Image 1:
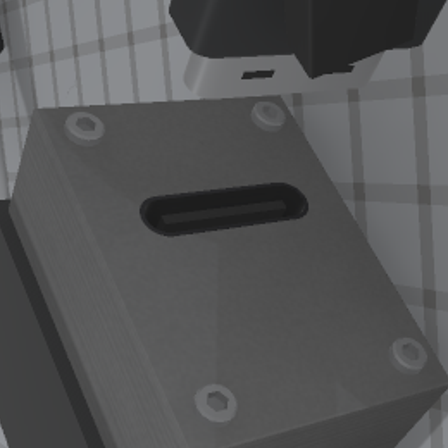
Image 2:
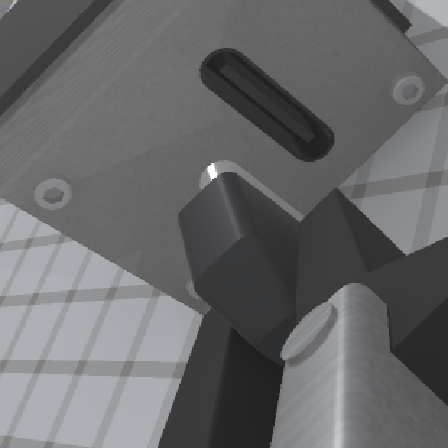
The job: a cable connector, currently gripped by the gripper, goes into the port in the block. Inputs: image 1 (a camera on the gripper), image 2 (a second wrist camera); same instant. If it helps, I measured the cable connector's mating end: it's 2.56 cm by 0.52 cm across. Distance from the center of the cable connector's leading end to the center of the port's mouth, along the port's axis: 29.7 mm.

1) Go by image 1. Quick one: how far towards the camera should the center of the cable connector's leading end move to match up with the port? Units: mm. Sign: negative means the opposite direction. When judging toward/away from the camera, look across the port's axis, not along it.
-7
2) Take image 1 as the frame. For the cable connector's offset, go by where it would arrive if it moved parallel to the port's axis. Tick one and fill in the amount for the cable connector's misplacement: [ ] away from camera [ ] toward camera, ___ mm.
Toward camera, 7 mm
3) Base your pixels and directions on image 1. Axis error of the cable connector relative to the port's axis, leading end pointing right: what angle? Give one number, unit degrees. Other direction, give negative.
2
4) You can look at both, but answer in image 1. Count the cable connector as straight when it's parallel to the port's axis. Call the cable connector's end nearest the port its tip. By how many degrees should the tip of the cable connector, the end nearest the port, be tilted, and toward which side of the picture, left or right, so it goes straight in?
2° to the left
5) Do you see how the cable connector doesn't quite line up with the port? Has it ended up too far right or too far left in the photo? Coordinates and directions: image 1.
It's ended up too far left.
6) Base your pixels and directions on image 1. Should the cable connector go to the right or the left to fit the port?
It should go to the right.
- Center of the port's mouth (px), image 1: (228, 208)
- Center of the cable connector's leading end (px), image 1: (280, 79)
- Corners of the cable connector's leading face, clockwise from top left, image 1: (177, 69), (355, 59), (373, 88), (195, 102)
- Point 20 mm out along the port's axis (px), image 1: (275, 110)
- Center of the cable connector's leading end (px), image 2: (279, 222)
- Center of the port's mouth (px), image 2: (270, 107)
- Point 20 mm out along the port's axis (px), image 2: (308, 179)
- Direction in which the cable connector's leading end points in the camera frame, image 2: [-0.29, -0.44, 0.85]
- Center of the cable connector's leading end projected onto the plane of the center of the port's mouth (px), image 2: (228, 106)
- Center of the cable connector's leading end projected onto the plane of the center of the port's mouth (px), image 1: (206, 233)
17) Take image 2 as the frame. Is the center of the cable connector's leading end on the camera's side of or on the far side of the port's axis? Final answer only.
Camera's side
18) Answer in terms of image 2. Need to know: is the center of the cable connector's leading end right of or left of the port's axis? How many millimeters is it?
Left, 6 mm
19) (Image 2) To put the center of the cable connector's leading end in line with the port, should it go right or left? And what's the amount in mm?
Right, 6 mm
